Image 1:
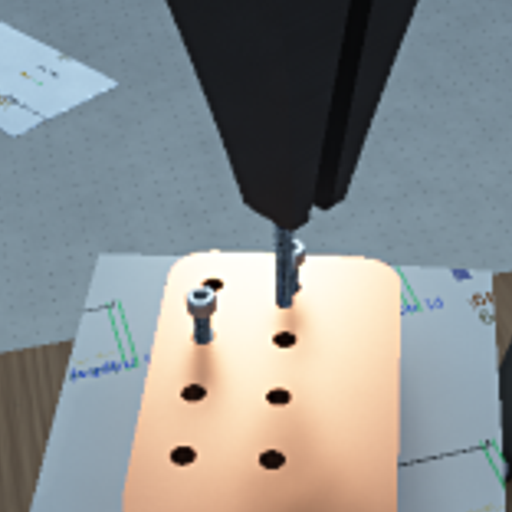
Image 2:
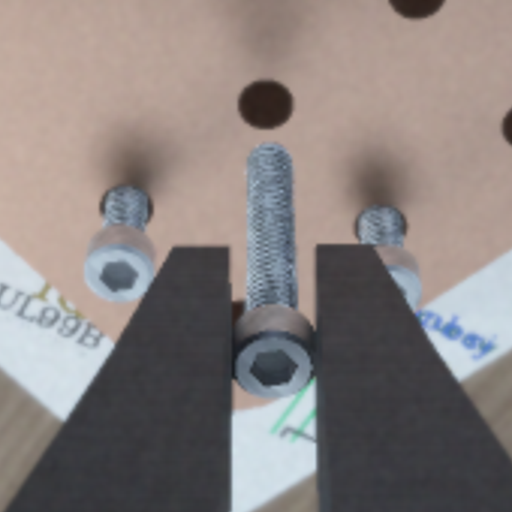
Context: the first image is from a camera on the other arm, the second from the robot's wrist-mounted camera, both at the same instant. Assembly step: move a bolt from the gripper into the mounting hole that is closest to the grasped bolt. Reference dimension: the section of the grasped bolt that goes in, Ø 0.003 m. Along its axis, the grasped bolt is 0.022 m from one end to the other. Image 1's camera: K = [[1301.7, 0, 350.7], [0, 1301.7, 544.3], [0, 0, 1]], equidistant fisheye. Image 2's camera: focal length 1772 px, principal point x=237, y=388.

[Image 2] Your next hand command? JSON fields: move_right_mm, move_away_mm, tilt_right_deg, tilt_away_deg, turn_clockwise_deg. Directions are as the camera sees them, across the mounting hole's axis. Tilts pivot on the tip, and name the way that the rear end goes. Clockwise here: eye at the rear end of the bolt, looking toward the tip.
{"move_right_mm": -0.2, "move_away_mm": 0.2, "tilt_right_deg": 0, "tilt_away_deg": 0, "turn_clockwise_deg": 0}
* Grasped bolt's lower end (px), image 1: x=284, y=303
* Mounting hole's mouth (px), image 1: x=284, y=339
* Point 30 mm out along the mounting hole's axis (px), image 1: x=284, y=180
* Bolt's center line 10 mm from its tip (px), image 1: x=284, y=251
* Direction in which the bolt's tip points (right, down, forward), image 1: [-0.03, 0.62, 0.78]
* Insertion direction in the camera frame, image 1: [-0.03, 0.63, 0.78]
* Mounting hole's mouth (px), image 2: x=265, y=104
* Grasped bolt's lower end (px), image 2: x=269, y=161
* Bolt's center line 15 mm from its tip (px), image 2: x=272, y=296
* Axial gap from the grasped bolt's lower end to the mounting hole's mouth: 7.7 mm
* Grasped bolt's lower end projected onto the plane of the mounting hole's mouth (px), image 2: x=269, y=102
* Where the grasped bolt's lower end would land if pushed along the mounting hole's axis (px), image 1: x=284, y=341
